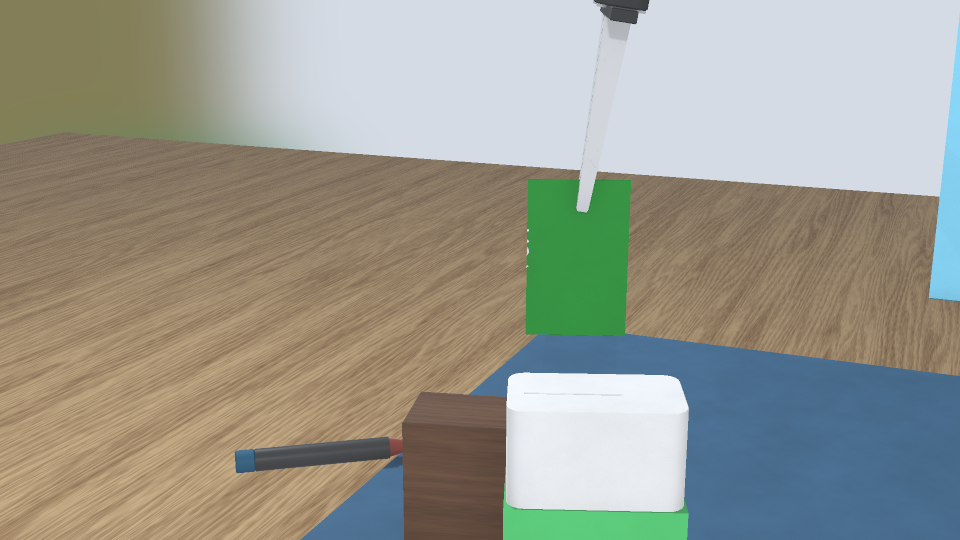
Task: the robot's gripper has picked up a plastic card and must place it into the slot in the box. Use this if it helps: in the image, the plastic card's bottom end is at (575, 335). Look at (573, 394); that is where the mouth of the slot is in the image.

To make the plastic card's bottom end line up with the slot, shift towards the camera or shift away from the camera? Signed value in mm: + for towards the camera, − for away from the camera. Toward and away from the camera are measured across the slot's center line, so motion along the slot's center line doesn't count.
0

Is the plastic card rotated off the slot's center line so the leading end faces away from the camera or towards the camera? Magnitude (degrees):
0 degrees

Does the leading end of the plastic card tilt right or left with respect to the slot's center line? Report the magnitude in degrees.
0 degrees

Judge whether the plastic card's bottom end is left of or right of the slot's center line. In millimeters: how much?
0 mm
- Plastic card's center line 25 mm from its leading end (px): (576, 291)
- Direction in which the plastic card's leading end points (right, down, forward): [0.00, 0.96, 0.26]
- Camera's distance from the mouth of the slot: 63.7 cm
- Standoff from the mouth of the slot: 34 mm
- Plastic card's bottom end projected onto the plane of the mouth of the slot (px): (573, 394)
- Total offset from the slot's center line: 0 mm
